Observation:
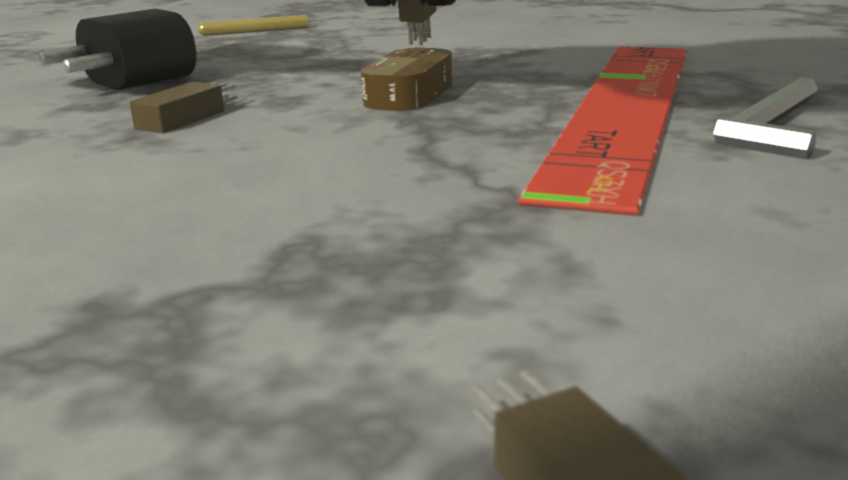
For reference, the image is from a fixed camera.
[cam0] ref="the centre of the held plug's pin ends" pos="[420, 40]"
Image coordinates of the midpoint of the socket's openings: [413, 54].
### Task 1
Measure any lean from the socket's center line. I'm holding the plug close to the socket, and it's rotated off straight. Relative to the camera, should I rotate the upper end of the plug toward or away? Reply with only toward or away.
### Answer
away

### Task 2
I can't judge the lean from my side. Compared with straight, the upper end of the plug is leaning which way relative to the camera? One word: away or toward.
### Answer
toward

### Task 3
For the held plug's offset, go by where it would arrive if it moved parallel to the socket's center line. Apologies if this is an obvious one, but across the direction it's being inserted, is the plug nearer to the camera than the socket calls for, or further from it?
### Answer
further

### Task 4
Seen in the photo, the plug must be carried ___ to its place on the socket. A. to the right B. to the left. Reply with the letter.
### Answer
B
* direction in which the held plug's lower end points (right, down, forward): [0.07, 0.84, 0.53]
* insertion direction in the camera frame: [0.03, 0.91, 0.40]
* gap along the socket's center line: 3.6 mm
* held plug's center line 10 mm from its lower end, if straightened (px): [419, 8]
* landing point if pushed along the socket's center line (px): [420, 52]
